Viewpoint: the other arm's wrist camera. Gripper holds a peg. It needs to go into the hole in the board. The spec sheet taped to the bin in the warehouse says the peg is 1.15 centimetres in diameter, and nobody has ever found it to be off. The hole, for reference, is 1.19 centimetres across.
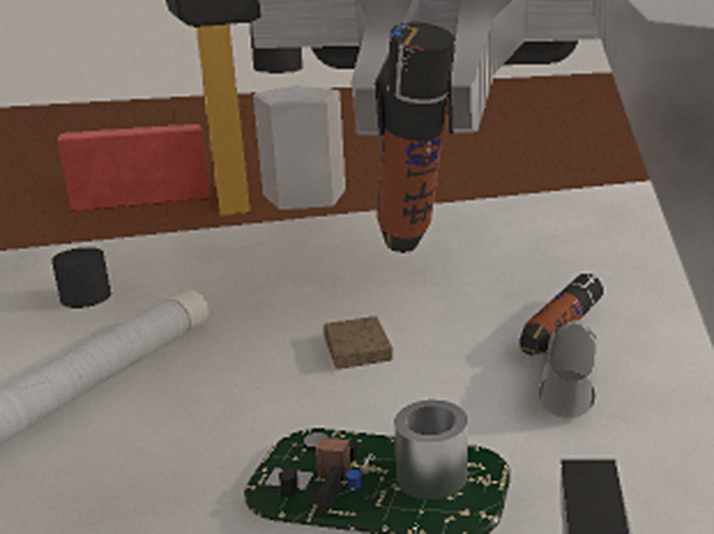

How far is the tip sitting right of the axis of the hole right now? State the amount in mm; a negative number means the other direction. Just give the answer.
-5.5
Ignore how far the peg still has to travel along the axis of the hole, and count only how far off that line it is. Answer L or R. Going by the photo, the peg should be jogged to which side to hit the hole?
R
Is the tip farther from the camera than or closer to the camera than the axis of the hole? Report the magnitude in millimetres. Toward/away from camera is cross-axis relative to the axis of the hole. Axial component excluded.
0.2 mm closer
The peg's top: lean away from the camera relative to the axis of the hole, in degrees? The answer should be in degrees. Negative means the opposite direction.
-16
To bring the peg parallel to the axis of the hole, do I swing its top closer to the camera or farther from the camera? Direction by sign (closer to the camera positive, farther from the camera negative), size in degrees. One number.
-16
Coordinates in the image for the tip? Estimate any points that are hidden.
(401, 242)
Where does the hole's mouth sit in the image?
(431, 420)
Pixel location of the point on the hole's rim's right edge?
(456, 419)
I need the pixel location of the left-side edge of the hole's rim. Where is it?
(405, 421)
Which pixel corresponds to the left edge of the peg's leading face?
(385, 241)
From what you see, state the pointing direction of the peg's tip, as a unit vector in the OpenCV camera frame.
[-0.15, 0.78, 0.61]
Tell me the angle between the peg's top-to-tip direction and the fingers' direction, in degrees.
104
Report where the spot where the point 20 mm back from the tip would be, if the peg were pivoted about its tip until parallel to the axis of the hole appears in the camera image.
(398, 152)
